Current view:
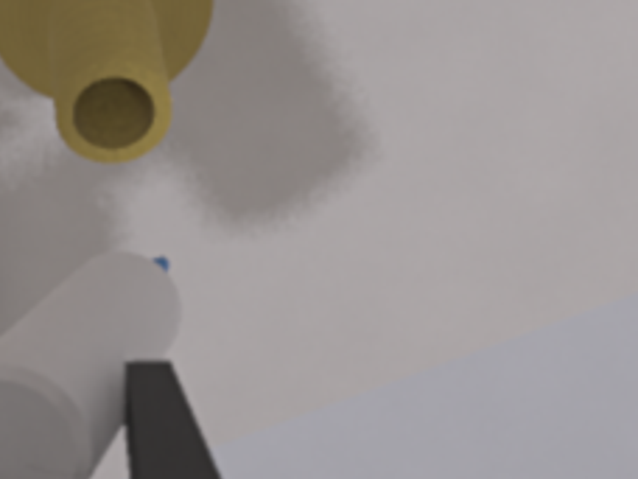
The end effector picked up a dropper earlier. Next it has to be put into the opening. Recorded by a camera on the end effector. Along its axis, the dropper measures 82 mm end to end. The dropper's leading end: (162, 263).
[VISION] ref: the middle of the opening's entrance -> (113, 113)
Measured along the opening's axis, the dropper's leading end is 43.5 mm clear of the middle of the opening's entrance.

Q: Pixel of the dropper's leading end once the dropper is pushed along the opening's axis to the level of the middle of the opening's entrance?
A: (135, 98)
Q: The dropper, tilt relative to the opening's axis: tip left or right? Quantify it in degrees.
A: Right, 11°
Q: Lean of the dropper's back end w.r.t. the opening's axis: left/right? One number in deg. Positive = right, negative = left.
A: -11
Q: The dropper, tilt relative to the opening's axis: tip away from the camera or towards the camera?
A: Away
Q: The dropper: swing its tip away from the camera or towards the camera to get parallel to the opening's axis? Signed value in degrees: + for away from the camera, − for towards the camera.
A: -29
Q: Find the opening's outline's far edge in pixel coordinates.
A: (119, 148)
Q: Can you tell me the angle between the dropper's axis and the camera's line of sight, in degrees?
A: 14°
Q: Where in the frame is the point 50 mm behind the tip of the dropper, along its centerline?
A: (86, 353)
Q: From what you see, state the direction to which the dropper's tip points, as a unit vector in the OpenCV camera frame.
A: [0.21, -0.27, 0.94]
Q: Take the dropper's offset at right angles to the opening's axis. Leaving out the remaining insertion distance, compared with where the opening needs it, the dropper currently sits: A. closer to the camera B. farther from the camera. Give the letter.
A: A
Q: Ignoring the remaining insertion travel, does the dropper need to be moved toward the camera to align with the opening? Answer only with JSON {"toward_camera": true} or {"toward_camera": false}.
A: {"toward_camera": false}
